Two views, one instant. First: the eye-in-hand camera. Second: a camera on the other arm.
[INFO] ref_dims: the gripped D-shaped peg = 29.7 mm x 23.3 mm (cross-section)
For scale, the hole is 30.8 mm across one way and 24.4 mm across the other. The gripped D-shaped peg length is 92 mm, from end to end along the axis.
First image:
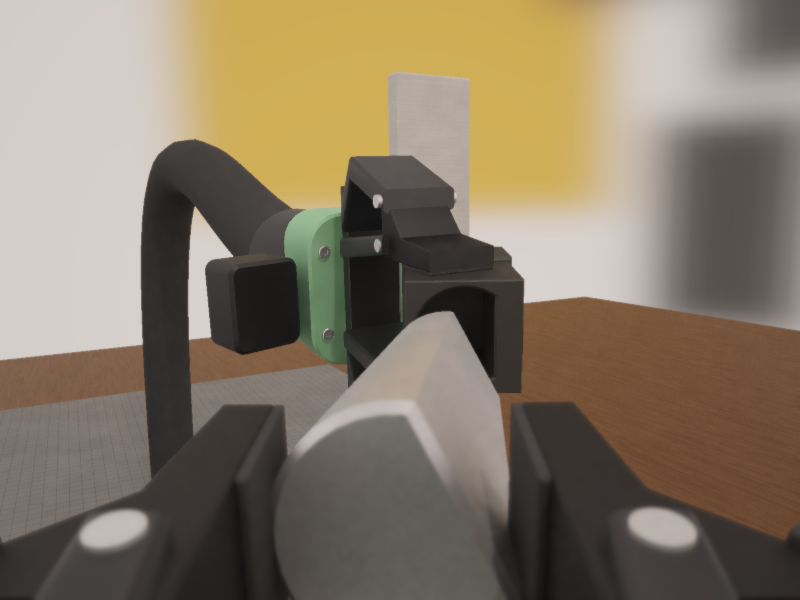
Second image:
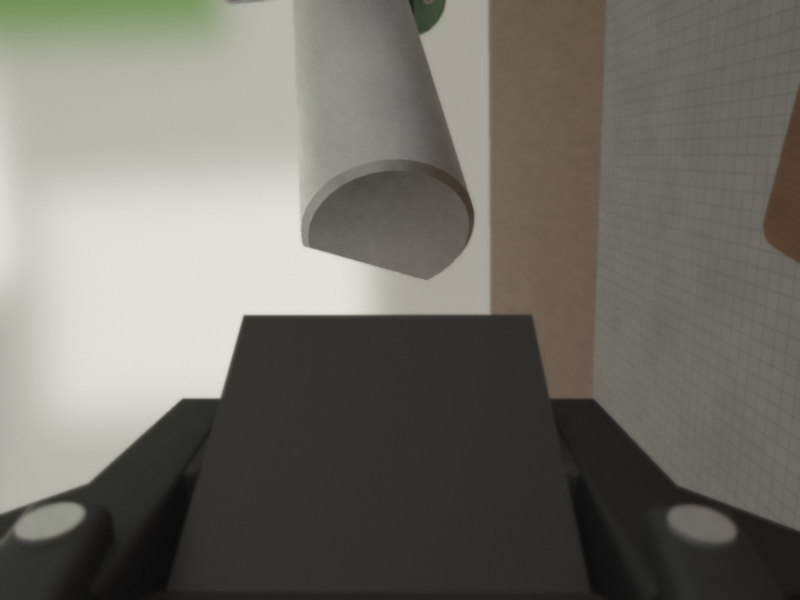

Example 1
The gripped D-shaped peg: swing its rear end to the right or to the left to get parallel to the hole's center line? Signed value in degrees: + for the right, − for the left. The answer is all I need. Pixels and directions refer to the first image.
4

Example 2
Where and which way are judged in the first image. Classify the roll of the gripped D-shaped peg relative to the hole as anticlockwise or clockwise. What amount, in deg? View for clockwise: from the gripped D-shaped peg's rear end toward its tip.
28 degrees anticlockwise

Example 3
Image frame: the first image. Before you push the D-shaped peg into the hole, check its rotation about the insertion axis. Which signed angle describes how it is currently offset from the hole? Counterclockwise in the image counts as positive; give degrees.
+28°

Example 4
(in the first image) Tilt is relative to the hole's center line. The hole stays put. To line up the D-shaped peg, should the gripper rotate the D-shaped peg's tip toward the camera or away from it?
Rotate the tip 9° toward the camera.

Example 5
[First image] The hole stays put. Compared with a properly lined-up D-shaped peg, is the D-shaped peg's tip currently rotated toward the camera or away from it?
The tip is rotated 9° away from the camera.

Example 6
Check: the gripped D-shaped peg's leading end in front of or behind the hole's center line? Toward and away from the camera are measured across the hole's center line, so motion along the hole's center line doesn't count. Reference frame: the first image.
in front

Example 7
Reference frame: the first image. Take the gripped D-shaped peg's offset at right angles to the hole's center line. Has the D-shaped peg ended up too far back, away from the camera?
No
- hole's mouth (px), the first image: (464, 338)
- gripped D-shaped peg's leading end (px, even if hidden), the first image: (446, 369)
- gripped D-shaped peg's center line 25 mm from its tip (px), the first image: (440, 392)
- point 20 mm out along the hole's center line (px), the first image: (470, 359)
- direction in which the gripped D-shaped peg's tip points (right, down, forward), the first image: [0.13, -0.09, 0.99]
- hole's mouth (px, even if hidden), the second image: (390, 401)
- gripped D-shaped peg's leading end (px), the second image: (389, 236)
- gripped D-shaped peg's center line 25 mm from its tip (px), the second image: (374, 149)
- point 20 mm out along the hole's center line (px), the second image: (392, 304)
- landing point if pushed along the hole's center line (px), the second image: (384, 370)
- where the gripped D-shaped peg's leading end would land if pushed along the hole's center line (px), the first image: (441, 336)

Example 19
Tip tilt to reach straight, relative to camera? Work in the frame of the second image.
6° toward the camera.

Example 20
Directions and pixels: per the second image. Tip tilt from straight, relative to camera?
6° away from the camera.
